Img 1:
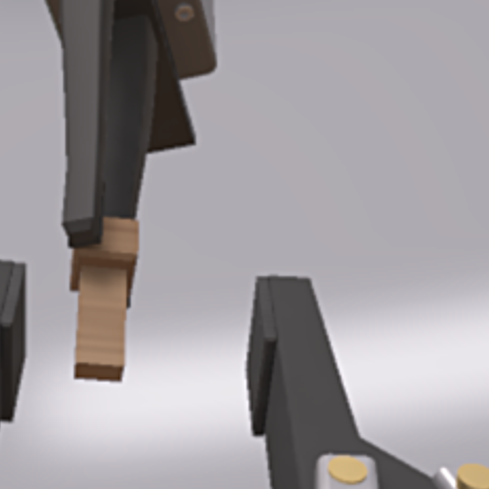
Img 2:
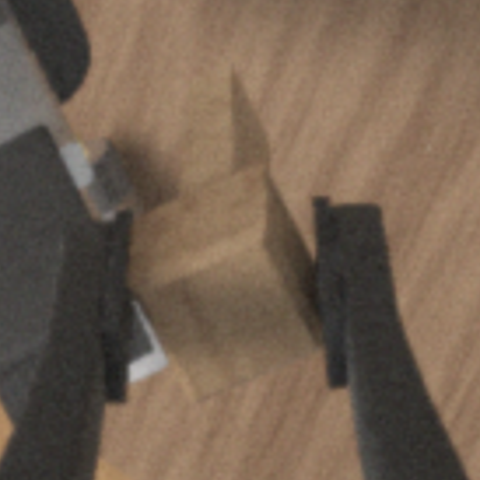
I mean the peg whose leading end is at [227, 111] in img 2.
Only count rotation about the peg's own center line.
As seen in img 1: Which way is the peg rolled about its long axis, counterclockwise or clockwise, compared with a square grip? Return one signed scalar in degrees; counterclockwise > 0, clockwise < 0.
-22
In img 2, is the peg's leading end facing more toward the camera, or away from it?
away
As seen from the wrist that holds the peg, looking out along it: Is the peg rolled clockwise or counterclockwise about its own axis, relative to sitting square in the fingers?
counterclockwise
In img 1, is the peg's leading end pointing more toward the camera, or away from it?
toward
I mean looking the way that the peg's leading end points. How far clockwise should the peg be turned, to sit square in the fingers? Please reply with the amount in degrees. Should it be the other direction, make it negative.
22
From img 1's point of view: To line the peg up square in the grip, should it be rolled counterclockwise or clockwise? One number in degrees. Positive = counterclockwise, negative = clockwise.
22
